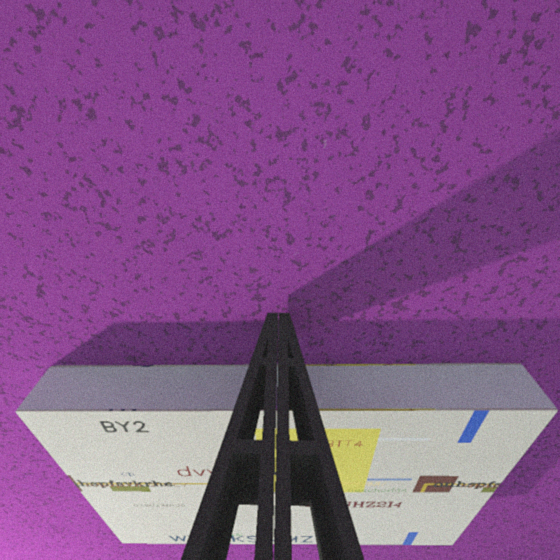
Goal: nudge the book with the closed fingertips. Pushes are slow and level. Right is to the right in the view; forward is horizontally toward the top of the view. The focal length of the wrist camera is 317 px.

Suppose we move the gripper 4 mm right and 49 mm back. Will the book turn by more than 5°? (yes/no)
no

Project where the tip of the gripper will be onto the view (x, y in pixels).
(288, 408)
